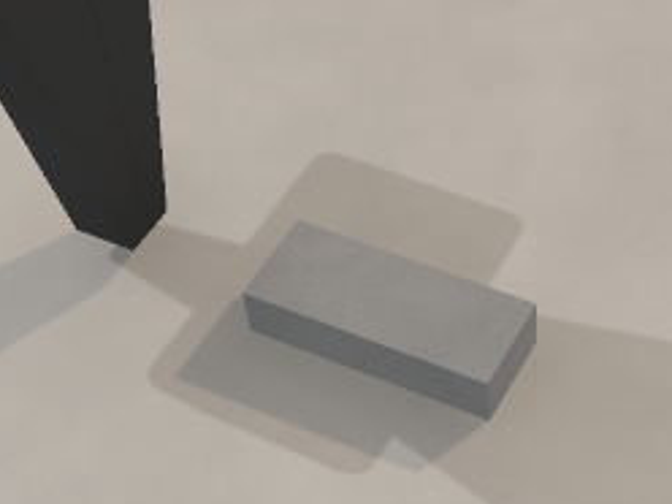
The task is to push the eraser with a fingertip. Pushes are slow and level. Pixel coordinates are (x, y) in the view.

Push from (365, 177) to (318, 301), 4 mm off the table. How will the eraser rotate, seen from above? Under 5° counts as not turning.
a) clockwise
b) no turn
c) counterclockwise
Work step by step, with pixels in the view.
In the view, it goes mostly down.
The center of mass is at (391, 317). Projected to the push's height, it's at (391, 323).
The push's line passes left of the center of mass.
Pushing down, left of the center of mass, turns it counterclockwise.
Answer: c
